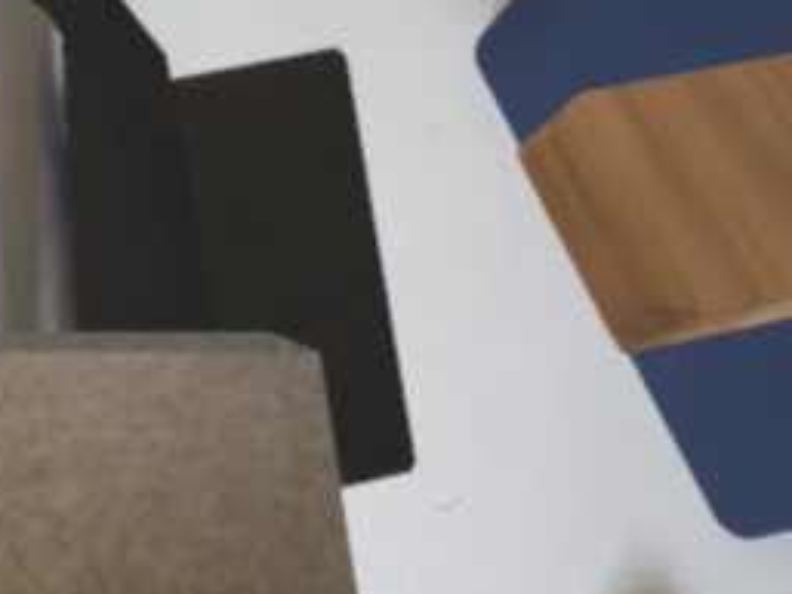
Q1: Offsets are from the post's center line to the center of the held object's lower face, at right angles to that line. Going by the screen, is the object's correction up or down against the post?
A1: The correction is down on the screen.
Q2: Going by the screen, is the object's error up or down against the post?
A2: The error is up on the screen.
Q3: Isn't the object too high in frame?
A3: Yes
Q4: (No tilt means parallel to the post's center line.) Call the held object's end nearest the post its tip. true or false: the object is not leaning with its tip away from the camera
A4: true
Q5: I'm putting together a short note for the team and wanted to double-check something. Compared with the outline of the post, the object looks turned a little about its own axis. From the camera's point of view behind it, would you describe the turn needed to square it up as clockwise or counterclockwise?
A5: Counterclockwise
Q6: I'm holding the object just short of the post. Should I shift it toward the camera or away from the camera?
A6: I should shift it away from the camera.
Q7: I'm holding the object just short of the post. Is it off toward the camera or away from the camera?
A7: It's off toward the camera.
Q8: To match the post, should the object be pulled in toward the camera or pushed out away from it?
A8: Pushed out
